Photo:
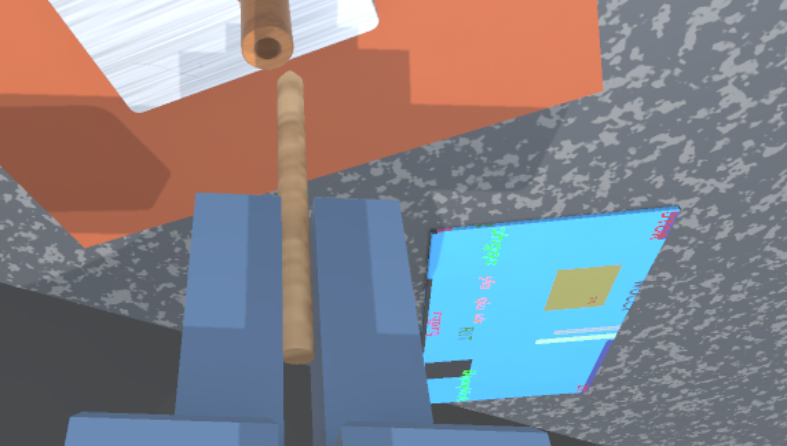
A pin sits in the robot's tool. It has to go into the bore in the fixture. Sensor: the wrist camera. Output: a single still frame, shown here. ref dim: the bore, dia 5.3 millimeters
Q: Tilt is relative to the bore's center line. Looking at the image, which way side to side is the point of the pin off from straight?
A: Right

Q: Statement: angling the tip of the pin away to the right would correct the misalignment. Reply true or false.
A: false

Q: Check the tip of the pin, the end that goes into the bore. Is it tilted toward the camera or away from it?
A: Toward the camera

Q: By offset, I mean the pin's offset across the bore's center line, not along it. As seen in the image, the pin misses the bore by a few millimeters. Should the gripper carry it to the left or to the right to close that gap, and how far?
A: To the left, 4 mm

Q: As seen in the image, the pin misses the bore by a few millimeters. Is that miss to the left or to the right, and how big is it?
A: To the right, 4 mm

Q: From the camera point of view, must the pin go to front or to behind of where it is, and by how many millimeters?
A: To front, 1 mm
